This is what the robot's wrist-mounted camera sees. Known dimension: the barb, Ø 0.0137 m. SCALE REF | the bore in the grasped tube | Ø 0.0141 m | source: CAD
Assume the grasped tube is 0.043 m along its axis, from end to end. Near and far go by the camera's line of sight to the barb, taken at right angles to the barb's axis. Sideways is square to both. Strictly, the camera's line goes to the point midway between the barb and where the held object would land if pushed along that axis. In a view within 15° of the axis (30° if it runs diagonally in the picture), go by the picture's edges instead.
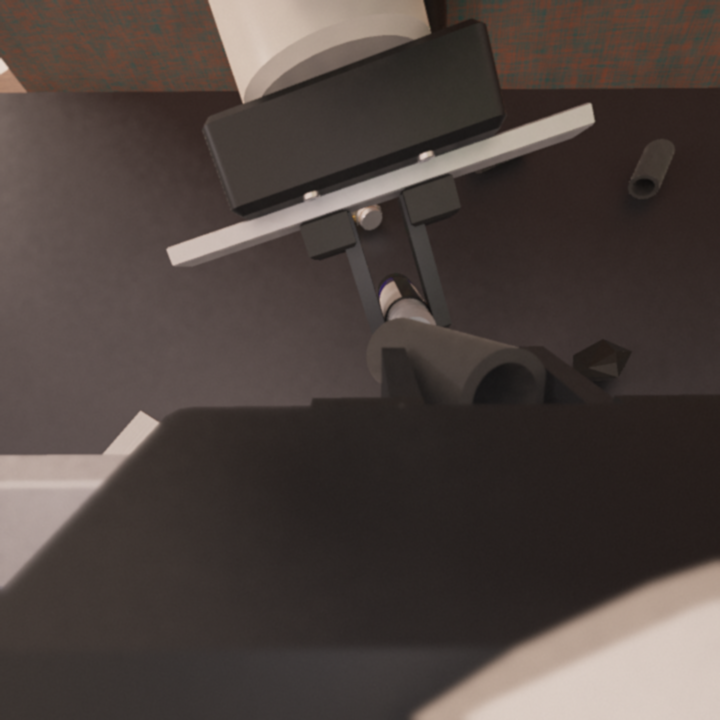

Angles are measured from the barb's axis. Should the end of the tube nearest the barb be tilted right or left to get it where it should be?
right
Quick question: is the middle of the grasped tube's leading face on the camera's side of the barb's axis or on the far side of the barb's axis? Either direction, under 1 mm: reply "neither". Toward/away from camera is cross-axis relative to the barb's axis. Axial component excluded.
neither
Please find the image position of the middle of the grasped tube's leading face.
(399, 353)
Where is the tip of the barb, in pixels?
(415, 334)
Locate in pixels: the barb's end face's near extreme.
(409, 318)
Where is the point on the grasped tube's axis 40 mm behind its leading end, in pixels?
(493, 395)
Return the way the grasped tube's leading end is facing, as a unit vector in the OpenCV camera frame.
[-0.35, -0.21, 0.91]
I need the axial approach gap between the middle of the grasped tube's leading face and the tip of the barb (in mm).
9.2 mm
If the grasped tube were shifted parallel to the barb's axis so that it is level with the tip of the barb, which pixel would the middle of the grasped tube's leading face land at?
(396, 343)
